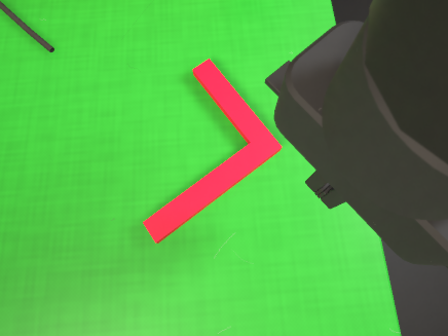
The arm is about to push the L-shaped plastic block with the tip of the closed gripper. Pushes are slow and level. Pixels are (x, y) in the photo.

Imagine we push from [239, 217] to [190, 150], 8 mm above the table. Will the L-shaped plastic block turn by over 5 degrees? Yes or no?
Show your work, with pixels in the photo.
In the photo, it goes mostly up.
The center of mass is at [220, 149].
The push's line passes left of the center of mass.
Pushing up, left of the center of mass, turns it clockwise.
Answer: Yes
